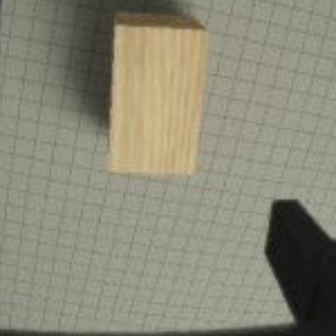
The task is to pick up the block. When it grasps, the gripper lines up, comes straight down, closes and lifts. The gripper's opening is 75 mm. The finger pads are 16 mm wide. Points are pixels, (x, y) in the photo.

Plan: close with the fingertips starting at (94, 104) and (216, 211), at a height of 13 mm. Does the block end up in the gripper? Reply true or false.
false
